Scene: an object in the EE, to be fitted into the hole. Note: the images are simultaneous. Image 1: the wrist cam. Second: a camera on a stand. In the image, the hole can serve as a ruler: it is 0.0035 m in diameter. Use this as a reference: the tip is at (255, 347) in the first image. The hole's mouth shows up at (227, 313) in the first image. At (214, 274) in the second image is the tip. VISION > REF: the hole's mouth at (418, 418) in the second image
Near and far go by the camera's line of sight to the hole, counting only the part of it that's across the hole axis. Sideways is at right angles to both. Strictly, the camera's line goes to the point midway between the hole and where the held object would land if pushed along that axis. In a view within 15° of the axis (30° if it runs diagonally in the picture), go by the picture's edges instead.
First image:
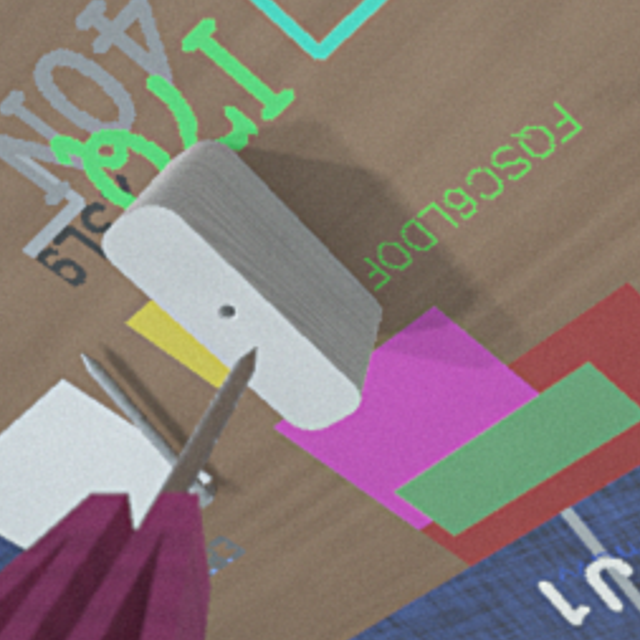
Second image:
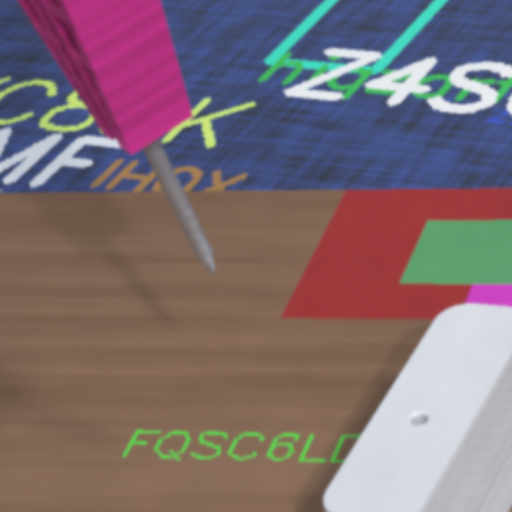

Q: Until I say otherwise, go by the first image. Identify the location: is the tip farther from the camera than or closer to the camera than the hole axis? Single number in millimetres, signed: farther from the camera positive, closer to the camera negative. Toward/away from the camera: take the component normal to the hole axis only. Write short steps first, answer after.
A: The first image: tip at (255, 347), hole at (227, 313)
The second image: tip at (214, 274), hole at (418, 418)
Let g be the gap along the axis, d the offset away from the first image's camera, and s the offset to the right in the first image
s ≈ 7.1 mm
In the first image it looks 2.9 mm out along the axis: 0.71 g + 0.7 d - 0.02 s = 2.9
In the second image it looks -29.9 mm across the axis (right is positive): 1.0 d + 0.06 s = -29.9
Solving: g = 34.2 mm, d = -30.3 mm
=> -30.3
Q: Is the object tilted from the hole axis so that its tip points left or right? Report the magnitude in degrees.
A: Right, 4°
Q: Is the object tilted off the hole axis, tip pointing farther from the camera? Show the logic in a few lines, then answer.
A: If it were straight, the object would be seen about 47° from end-on
It's seen about 39° from end-on
Its tail end leans 47 - 39 = 8° closer to the camera, so its tip points farther from the camera
=> Yes
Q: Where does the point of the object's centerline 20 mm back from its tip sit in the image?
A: (200, 445)
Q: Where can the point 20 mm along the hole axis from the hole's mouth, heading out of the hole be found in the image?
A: (187, 387)
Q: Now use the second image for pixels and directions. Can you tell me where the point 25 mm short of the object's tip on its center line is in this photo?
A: (160, 163)
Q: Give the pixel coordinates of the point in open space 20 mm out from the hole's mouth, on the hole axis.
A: (399, 330)
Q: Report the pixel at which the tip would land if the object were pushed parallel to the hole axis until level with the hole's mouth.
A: (257, 425)
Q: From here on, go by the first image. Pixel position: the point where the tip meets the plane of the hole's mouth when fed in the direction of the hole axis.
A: (314, 219)
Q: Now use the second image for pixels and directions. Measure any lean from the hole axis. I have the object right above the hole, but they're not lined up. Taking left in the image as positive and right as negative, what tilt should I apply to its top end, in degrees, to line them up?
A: -8°
